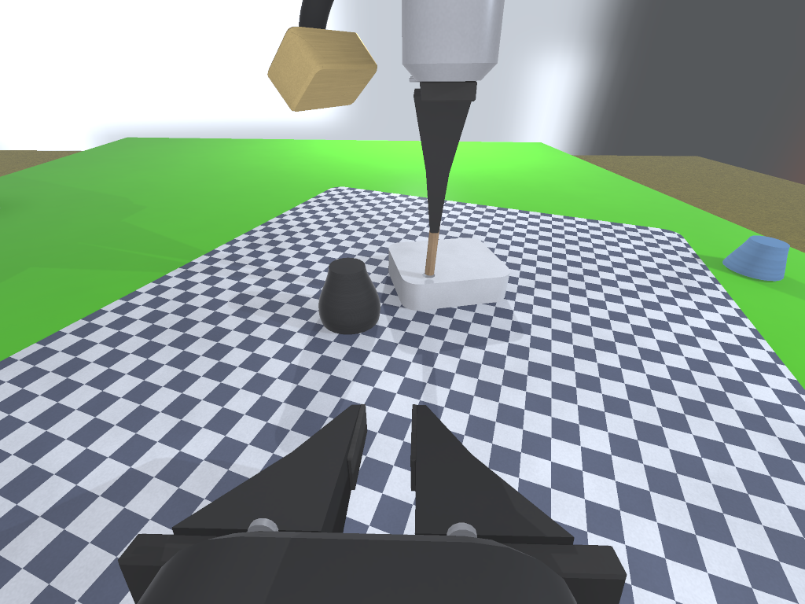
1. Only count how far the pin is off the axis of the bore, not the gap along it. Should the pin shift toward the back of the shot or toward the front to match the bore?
Toward the back

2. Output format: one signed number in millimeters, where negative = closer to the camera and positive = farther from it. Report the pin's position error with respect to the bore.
-3.1
